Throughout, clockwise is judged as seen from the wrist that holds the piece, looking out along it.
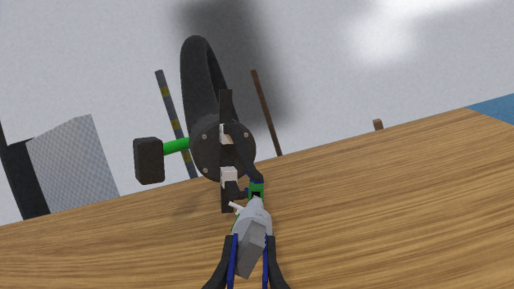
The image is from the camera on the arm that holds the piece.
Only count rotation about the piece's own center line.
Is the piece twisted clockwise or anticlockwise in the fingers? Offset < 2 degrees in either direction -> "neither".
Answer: clockwise

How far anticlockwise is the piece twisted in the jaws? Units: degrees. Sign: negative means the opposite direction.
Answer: -25.0
